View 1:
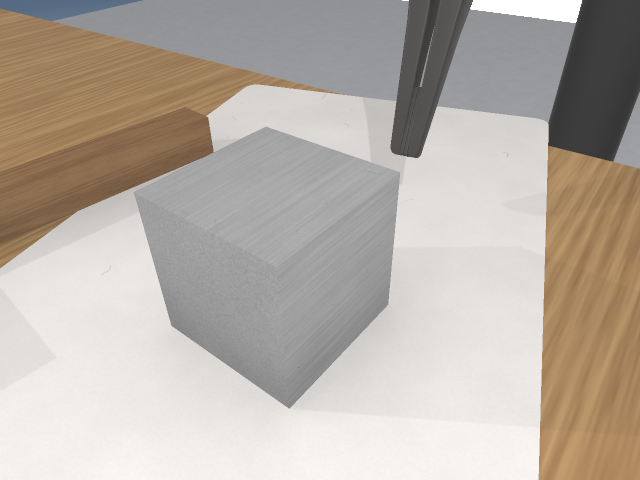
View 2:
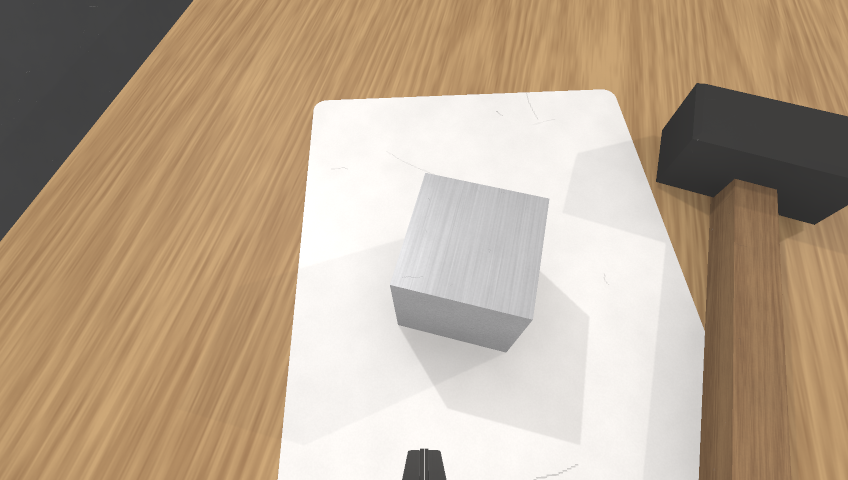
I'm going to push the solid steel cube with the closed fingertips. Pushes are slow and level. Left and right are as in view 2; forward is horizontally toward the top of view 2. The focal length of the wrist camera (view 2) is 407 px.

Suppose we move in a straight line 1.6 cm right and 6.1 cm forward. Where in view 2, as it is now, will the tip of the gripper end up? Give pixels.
(459, 306)

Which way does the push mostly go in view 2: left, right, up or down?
up

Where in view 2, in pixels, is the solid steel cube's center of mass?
(467, 266)

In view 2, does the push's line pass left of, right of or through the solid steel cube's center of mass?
Through it

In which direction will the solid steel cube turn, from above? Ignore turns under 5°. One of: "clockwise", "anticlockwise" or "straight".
straight

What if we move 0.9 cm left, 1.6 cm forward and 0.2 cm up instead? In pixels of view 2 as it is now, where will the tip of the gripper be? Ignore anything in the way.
(401, 413)

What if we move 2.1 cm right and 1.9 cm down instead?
(474, 457)

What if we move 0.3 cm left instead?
(416, 457)

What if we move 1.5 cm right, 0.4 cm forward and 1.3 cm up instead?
(466, 445)
